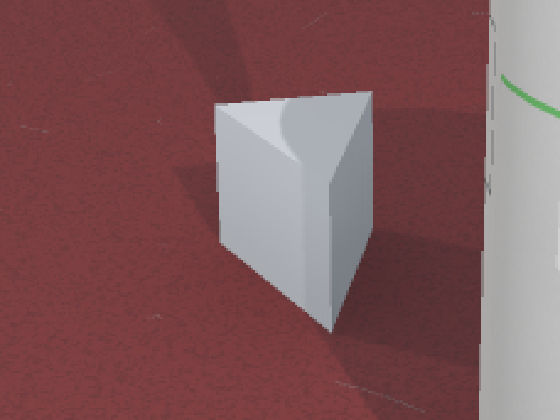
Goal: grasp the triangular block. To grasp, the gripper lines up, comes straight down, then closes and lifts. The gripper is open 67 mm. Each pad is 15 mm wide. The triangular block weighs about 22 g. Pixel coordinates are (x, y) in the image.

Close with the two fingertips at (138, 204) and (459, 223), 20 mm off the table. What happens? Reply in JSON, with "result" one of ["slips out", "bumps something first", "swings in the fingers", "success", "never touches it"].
{"result": "success"}
